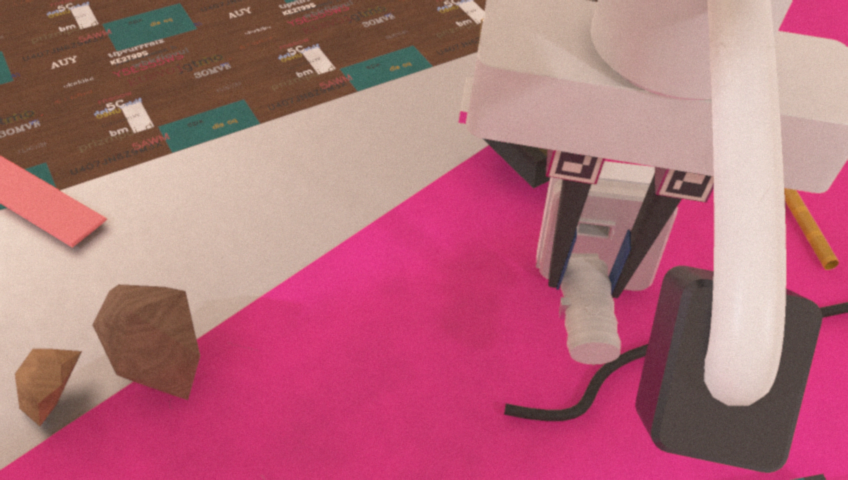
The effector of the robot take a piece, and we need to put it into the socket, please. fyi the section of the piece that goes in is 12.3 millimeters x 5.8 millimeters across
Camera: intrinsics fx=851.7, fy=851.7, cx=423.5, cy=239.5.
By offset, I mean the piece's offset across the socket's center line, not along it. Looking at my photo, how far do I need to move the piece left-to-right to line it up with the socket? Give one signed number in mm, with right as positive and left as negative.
+4.5 mm

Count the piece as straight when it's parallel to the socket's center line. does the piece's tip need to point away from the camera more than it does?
no

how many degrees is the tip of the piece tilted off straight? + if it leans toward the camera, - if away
-4°

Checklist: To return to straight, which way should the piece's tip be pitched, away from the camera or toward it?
The tip should be pitched 4° toward the camera.

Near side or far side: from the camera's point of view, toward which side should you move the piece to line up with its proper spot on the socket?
Far side

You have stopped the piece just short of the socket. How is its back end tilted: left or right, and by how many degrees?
Right, 6°

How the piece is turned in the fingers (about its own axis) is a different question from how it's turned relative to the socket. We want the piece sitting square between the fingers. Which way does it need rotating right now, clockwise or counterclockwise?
It needs rotating clockwise, by 8°.

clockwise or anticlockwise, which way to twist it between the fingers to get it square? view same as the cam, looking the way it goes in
clockwise

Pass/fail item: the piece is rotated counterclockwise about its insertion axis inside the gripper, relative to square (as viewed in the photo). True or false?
True
